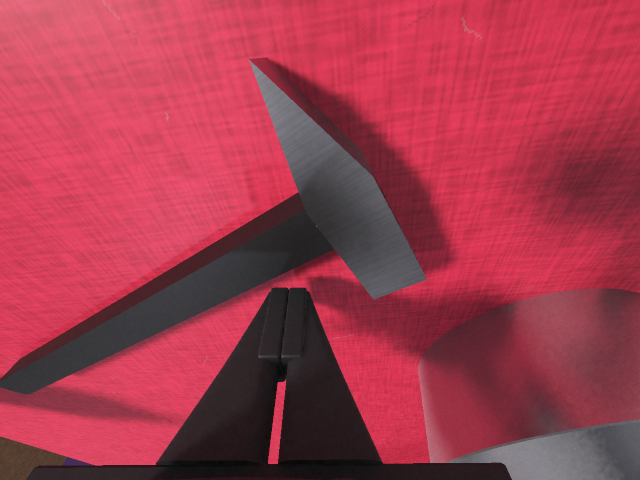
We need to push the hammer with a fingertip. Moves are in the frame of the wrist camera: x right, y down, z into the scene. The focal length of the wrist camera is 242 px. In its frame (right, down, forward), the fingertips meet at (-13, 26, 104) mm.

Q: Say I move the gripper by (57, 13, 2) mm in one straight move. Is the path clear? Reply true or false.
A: true

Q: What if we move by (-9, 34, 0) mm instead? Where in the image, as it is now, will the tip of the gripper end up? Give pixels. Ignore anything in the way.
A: (269, 380)

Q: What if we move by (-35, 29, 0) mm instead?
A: (210, 368)

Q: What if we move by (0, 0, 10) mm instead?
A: (293, 296)
